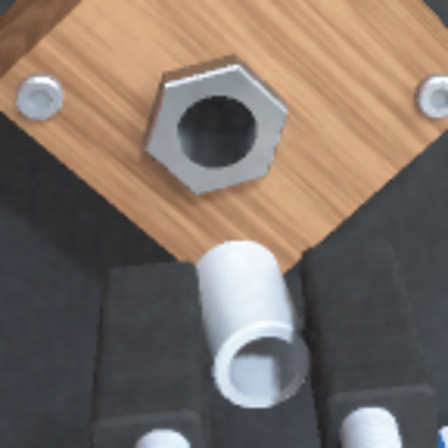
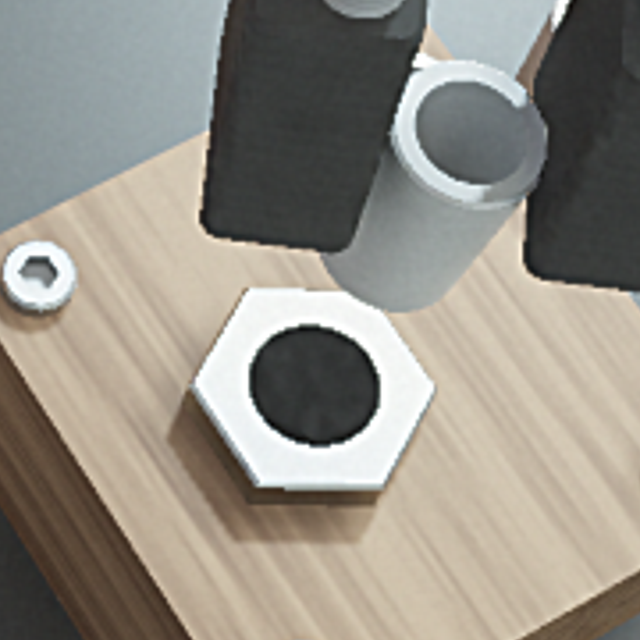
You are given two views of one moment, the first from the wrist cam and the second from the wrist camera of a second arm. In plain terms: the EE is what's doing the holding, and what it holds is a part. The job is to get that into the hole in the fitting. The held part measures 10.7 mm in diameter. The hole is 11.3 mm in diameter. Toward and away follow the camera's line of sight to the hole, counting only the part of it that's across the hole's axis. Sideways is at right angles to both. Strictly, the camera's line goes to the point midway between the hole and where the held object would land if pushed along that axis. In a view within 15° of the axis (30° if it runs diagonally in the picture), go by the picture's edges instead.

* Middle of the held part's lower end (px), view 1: [235, 280]
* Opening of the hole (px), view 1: [217, 132]
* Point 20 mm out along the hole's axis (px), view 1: [231, 206]
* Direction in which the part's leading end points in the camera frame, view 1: [-0.21, -0.28, 0.94]
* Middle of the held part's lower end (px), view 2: [390, 243]
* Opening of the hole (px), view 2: [314, 385]
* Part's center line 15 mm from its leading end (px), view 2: [465, 139]
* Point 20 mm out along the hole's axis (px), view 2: [371, 274]
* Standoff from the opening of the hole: 30.8 mm
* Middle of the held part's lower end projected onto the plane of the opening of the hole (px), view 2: [299, 419]
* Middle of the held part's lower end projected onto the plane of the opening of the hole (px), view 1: [212, 154]

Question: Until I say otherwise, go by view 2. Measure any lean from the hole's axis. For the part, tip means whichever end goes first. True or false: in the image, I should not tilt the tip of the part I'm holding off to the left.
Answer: True

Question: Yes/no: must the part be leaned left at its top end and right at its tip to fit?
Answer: yes

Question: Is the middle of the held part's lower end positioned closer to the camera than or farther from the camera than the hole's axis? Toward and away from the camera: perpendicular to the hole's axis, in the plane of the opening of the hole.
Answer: Closer

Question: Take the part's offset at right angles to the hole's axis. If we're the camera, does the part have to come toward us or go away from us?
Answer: away from us

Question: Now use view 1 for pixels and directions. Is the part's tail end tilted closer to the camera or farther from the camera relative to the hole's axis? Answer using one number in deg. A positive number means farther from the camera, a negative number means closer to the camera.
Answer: 1
